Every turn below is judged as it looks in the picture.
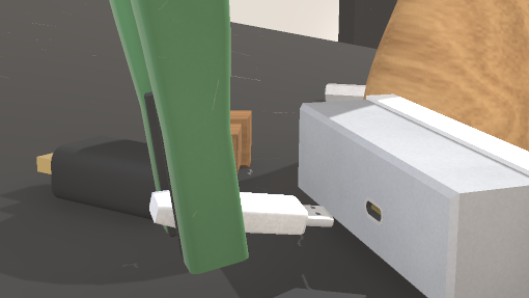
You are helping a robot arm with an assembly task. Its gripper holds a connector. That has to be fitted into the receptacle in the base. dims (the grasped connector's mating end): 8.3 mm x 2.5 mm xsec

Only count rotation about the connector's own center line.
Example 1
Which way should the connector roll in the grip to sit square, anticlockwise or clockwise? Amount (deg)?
5° anticlockwise
